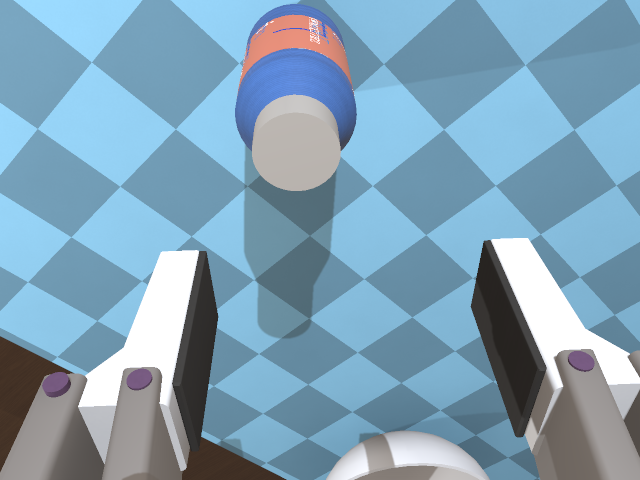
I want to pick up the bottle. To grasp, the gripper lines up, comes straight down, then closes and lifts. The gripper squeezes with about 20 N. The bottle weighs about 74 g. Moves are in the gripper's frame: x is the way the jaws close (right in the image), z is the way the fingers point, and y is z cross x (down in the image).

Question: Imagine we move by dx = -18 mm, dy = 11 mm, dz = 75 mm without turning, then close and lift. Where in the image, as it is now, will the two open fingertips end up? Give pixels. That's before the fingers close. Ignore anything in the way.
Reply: (189, 170) and (371, 164)

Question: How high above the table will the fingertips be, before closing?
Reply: 62 mm

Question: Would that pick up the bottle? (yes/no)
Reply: no
